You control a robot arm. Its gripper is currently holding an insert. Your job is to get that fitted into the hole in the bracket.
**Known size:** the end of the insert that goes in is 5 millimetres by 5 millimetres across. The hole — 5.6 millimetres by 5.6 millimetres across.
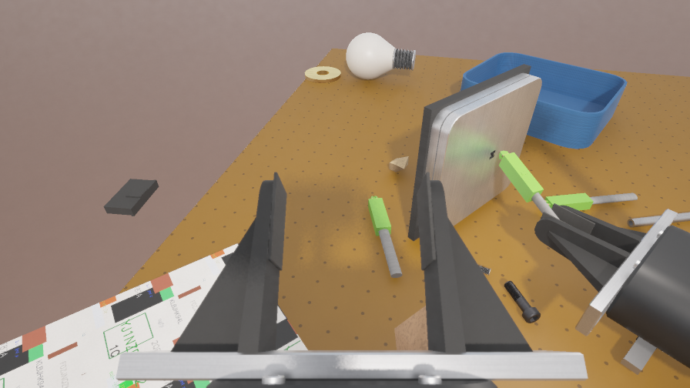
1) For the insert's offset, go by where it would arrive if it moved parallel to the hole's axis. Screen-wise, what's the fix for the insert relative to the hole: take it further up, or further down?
Take it further down on the screen.
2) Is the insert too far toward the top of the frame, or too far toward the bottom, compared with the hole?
Too far toward the top
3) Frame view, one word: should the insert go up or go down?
down
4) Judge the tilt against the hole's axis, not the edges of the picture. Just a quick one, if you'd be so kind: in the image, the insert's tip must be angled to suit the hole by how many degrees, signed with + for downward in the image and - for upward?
+24°
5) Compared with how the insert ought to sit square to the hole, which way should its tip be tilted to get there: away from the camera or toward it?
Toward it
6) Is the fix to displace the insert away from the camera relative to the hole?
No
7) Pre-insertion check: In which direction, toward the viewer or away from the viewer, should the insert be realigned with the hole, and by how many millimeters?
Toward the viewer, 6.6 mm
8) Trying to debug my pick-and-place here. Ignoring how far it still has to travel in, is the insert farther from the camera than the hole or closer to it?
Farther
